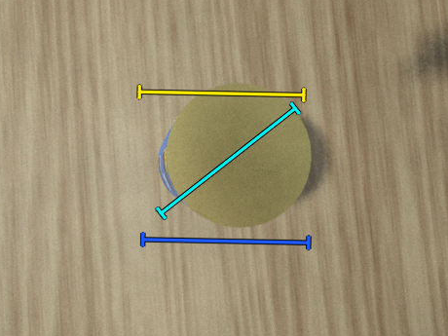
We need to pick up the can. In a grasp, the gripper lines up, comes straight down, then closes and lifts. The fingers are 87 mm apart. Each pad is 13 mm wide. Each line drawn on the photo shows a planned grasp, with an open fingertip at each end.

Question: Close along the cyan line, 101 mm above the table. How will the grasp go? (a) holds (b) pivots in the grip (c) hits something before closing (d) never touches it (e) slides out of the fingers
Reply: a
